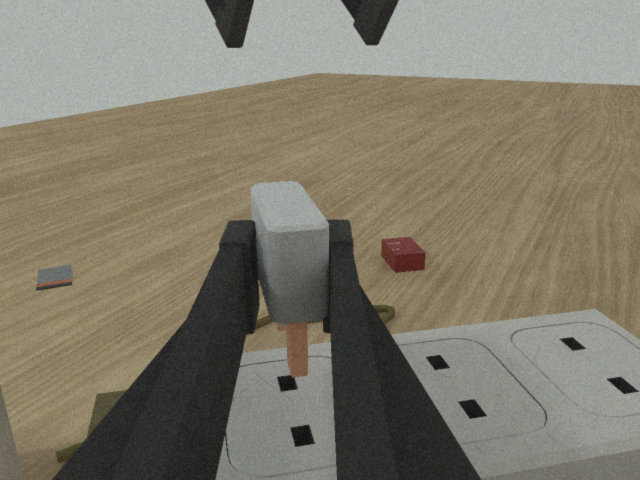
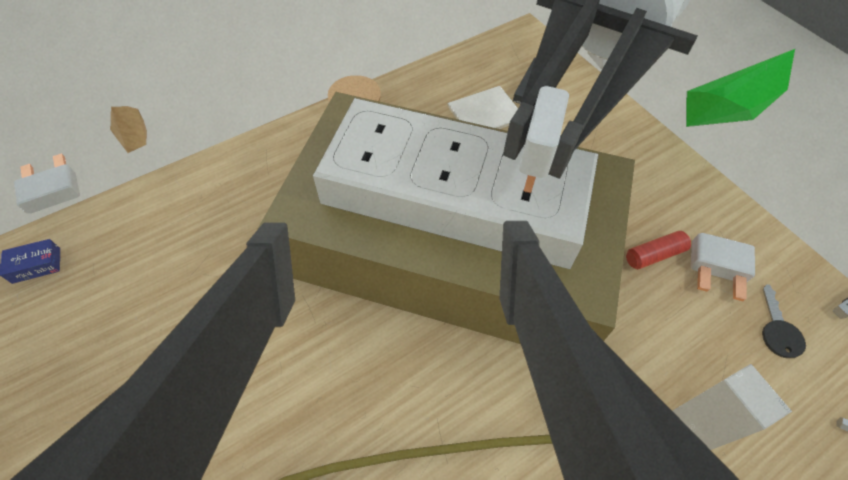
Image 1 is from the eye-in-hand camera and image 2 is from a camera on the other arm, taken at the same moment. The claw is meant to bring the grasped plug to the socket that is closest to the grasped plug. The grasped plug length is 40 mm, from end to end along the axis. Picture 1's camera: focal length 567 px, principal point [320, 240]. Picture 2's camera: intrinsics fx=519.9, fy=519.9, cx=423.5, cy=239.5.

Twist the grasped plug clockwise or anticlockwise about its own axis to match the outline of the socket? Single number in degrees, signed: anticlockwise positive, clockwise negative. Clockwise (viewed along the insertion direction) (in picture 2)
0

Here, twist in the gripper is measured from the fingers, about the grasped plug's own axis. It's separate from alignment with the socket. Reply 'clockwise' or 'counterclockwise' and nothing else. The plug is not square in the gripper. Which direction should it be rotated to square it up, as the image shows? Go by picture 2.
clockwise

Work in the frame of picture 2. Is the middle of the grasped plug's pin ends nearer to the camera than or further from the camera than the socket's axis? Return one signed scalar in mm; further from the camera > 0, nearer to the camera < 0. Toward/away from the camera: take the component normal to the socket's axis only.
-6.1

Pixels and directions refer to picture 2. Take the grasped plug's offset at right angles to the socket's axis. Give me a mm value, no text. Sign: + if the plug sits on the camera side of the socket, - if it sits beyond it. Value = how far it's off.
6.1

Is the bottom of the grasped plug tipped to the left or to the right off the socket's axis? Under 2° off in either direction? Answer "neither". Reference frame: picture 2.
neither

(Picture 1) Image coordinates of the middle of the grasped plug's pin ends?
[289, 346]

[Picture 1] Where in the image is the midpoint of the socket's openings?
[294, 407]

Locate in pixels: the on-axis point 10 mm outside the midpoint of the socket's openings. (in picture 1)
[293, 375]

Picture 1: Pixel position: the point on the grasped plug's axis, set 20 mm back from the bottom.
[288, 277]

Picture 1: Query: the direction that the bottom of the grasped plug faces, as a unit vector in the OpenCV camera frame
[0.01, 0.93, 0.36]

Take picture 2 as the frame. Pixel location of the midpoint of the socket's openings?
[530, 180]

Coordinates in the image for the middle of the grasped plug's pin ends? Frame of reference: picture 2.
[532, 171]

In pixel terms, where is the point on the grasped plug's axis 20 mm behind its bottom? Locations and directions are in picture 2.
[540, 144]

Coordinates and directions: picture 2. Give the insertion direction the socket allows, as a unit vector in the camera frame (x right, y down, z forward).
[-0.01, 0.53, 0.85]

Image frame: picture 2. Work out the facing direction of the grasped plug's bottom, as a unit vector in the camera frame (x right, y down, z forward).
[-0.01, 0.53, 0.85]

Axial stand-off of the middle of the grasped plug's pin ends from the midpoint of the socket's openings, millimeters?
14.5 mm

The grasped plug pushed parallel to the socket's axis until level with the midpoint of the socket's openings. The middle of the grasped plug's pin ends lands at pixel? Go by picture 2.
[527, 188]

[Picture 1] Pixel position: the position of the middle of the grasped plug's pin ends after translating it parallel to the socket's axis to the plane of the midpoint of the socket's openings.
[291, 393]
